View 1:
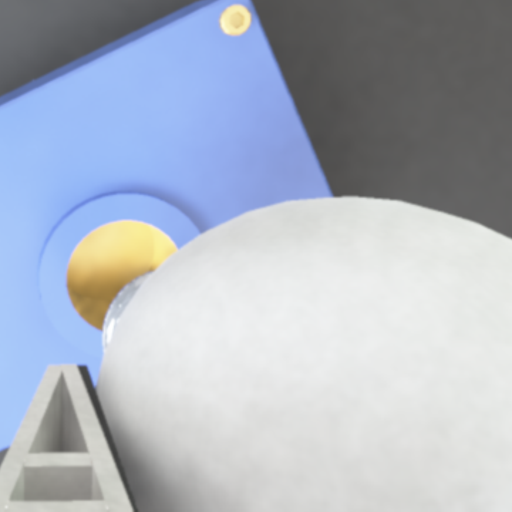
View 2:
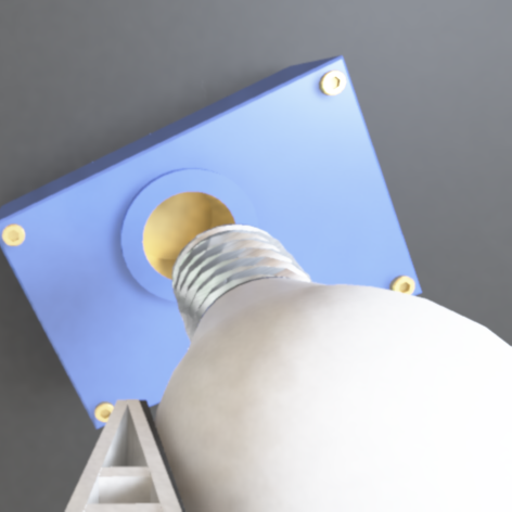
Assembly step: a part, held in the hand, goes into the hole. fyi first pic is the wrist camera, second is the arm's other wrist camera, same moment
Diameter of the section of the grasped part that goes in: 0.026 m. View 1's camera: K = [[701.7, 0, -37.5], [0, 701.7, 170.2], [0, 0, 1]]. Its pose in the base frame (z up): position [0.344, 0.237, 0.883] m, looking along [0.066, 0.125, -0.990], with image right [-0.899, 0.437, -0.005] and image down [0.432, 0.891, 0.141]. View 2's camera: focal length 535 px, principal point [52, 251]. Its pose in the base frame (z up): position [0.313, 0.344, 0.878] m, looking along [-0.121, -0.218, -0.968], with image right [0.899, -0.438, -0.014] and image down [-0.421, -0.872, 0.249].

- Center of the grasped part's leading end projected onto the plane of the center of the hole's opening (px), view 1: [125, 278]
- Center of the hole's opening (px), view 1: [125, 278]
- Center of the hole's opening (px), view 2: [189, 237]
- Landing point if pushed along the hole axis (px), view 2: [189, 237]
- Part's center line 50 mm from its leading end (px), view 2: [323, 440]
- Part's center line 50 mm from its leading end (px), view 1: [315, 428]
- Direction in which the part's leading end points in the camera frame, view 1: [-0.01, 0.05, 1.00]
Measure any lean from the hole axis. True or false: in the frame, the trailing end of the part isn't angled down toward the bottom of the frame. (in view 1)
True
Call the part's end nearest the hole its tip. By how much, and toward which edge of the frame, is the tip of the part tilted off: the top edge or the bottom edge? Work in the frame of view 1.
11° toward the bottom edge
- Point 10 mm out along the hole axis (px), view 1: [135, 292]
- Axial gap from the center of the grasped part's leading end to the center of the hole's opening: 36 mm
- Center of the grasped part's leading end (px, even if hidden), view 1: [171, 338]
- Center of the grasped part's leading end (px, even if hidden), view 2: [227, 274]
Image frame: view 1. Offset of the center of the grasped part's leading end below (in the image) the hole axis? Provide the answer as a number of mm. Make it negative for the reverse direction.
0
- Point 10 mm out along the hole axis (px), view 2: [198, 246]
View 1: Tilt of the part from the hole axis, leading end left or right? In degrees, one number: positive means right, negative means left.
-1
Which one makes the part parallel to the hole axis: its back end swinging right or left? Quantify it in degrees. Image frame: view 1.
Left, 1°
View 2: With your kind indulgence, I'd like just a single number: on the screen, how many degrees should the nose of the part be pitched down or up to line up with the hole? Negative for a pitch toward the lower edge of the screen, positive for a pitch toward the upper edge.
-11°
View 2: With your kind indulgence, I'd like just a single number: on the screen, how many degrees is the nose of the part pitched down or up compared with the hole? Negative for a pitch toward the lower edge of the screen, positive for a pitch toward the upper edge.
+11°
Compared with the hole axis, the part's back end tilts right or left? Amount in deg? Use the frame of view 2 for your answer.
Left, 1°
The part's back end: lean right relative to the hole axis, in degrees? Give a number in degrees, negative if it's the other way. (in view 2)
-1
